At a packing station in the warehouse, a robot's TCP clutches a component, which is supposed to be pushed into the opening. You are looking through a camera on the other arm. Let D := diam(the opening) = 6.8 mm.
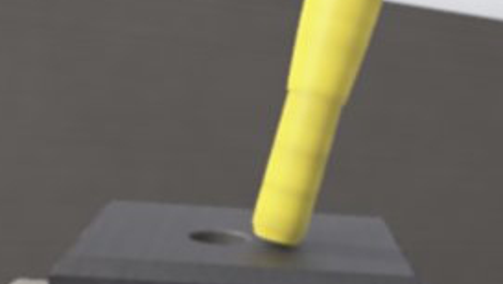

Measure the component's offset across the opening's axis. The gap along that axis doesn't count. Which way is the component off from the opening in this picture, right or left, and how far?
Right, 6.3 mm

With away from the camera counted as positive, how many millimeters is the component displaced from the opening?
-1.7 mm

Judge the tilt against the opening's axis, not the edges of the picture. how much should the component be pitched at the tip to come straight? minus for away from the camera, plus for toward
-6°

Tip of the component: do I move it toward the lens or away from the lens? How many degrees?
Away from the lens, 6°

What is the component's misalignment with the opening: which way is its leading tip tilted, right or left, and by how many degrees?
Left, 12 degrees
